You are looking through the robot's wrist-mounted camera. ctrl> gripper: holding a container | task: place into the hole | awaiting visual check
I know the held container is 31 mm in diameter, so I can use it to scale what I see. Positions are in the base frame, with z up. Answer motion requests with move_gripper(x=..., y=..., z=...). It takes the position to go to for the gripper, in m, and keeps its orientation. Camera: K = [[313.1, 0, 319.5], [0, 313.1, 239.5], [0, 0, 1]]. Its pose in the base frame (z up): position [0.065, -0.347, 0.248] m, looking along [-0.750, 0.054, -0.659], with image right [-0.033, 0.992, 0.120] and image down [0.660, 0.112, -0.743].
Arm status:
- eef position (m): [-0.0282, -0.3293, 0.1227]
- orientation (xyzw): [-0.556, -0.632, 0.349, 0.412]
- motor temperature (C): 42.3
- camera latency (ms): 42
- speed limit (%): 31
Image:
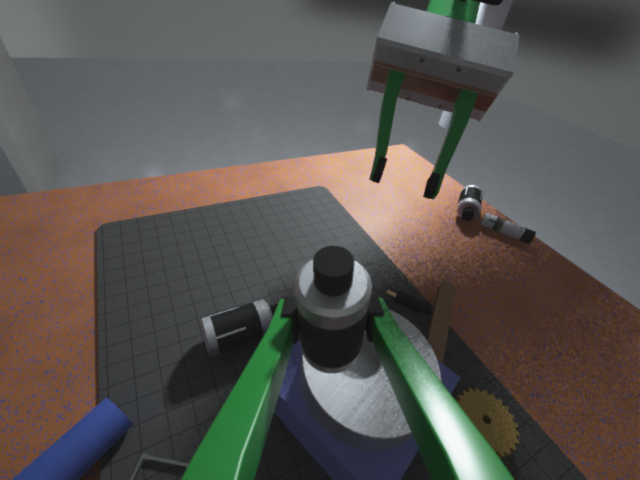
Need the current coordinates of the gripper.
[-0.0282, -0.3293, 0.1227]
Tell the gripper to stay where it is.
move_gripper(x=-0.0282, y=-0.3293, z=0.1227)
